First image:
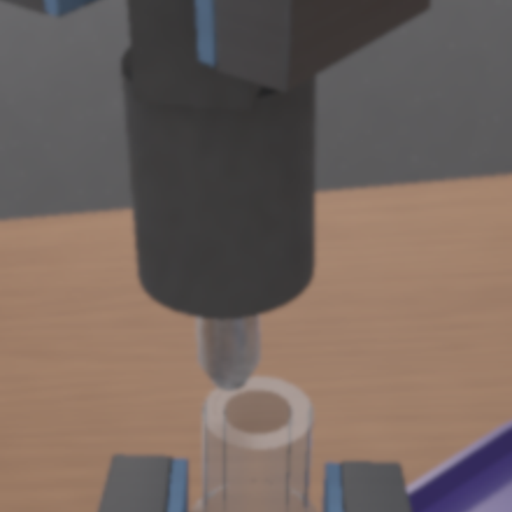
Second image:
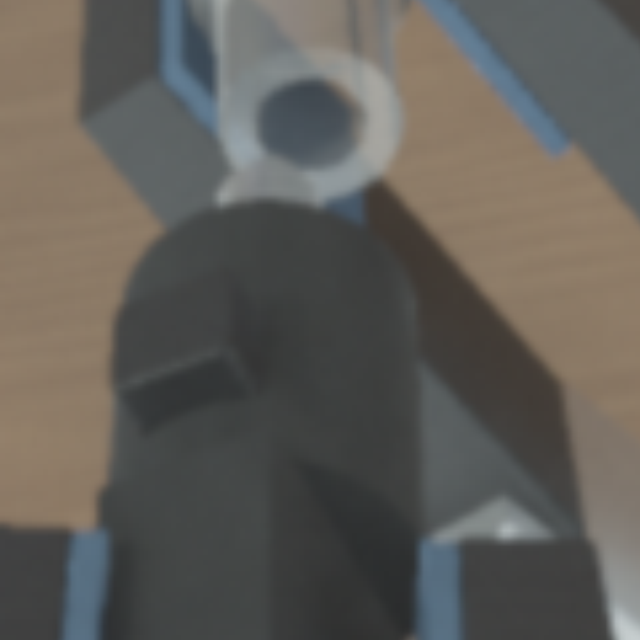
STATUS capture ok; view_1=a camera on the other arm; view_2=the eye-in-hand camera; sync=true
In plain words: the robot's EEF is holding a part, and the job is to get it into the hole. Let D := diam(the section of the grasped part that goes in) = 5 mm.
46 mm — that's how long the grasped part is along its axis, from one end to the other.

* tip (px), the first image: [230, 380]
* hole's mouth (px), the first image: [257, 411]
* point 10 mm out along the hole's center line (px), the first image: [260, 313]
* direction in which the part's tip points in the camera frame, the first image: [0.02, 0.84, 0.54]
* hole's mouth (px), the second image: [310, 125]
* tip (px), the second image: [270, 177]
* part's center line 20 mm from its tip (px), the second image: [266, 446]
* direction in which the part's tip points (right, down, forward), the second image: [0.03, -0.56, 0.83]
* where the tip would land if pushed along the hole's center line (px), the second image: [268, 143]
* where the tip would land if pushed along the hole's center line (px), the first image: [229, 407]
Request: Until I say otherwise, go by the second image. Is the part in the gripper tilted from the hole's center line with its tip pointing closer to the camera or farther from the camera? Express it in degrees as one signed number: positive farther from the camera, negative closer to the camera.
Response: -1
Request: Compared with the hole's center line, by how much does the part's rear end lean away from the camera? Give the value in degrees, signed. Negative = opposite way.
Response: 1
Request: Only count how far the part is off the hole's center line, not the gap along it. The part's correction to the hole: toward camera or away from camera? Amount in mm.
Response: Toward camera, 1.0 mm.
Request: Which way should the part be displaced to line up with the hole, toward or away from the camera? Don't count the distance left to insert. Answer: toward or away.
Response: toward
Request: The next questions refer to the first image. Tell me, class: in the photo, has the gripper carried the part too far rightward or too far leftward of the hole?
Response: It has carried it too far leftward.
